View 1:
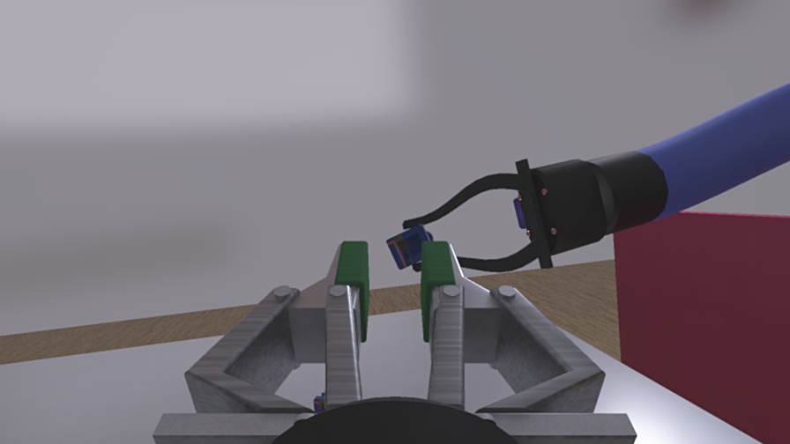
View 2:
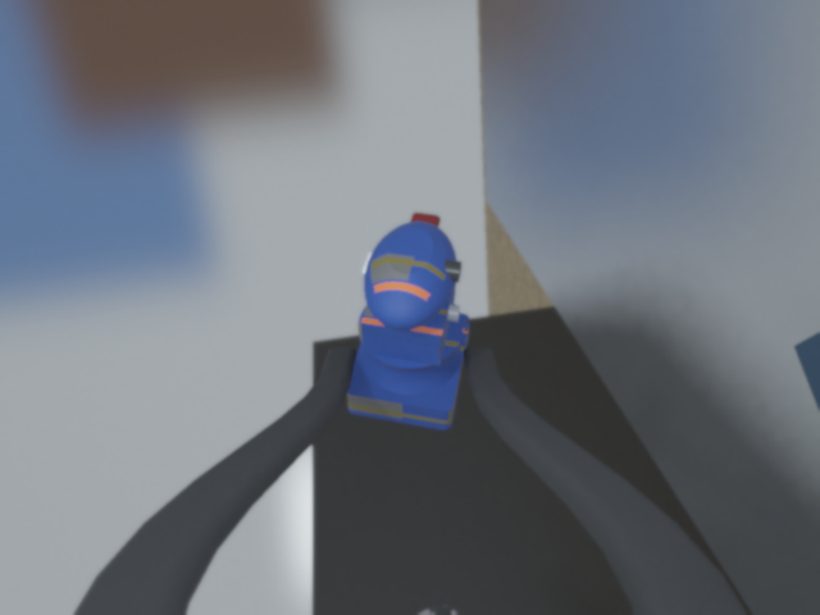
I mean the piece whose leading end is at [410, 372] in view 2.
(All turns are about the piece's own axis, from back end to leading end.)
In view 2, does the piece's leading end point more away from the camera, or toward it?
Away

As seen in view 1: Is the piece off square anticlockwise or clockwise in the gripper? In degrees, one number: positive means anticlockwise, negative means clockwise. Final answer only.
12
